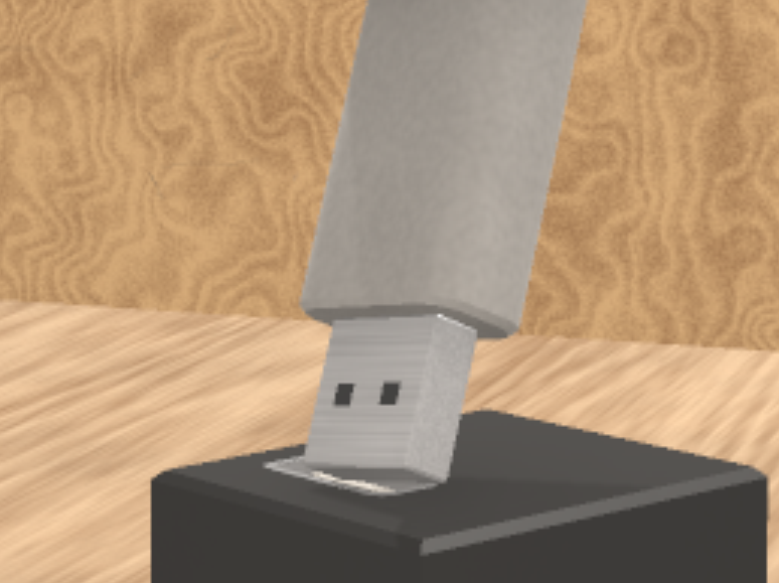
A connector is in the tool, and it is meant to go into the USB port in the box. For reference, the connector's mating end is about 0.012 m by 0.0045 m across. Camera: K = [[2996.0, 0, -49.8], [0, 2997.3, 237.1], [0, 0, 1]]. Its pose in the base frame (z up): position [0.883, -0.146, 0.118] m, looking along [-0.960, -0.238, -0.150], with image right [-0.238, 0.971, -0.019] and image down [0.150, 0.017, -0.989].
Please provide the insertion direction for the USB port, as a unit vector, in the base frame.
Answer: [0.00, 0.00, -1.00]

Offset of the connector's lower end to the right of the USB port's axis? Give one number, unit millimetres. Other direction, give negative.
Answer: 1.8

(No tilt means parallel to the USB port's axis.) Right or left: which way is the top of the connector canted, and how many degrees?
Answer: Right, 11.9 degrees

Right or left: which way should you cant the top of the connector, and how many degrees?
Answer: Left, 11.9 degrees

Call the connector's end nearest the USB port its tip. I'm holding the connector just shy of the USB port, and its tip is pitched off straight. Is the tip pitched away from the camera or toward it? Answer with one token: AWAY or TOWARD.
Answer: TOWARD

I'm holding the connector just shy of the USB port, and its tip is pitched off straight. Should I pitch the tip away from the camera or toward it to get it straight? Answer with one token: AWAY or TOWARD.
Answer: AWAY

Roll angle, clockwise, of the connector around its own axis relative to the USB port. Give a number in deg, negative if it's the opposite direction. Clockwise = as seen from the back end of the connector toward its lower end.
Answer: 3.7

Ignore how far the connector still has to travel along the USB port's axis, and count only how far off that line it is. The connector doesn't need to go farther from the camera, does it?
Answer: Yes, it does.

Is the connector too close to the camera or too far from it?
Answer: Too close

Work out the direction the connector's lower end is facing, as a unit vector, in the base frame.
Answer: [0.40, -0.16, -0.90]

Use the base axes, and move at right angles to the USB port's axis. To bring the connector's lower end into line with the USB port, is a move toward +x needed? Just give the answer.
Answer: no

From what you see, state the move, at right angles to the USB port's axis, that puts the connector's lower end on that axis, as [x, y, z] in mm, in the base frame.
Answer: [-7.4, -2.6, 0.0]

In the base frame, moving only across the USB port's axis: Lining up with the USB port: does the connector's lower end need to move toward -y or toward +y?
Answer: -y

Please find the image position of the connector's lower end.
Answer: [372, 474]

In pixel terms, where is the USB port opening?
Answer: [348, 475]

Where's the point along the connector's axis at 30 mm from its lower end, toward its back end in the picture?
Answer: [452, 104]

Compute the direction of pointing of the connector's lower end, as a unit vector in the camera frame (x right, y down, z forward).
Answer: [-0.24, 0.95, -0.21]

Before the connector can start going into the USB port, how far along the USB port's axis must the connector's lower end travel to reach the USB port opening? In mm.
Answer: 1.8 mm

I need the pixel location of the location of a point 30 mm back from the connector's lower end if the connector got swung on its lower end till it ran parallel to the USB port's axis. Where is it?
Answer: [373, 80]

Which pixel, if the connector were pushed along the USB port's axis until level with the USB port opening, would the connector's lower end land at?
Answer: [372, 498]
